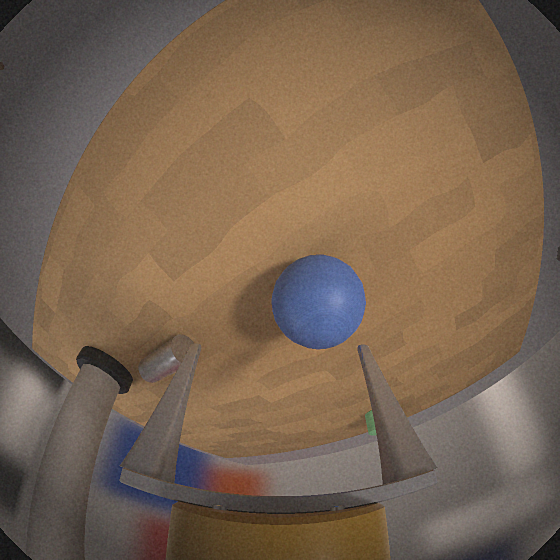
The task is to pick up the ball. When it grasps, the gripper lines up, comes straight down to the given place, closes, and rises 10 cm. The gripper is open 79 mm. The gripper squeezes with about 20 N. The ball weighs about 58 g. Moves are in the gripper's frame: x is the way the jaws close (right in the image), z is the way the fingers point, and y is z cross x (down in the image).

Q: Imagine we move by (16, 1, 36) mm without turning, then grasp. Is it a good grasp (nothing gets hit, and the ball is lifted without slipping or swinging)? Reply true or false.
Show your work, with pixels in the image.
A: Open fingertips: (241, 302) and (367, 302)
Their height above the table: 28 mm
Way in: clear.
The fingers overlap it by 29 mm from their tips.
Width at the pads: 56 mm
Once gripped, the pads press on it head-on.
Weight: about 58 g
Center of mass: (318, 301), 1 mm horizontally from the middle of where it's gripped
The pads can hold that.
Answer: true
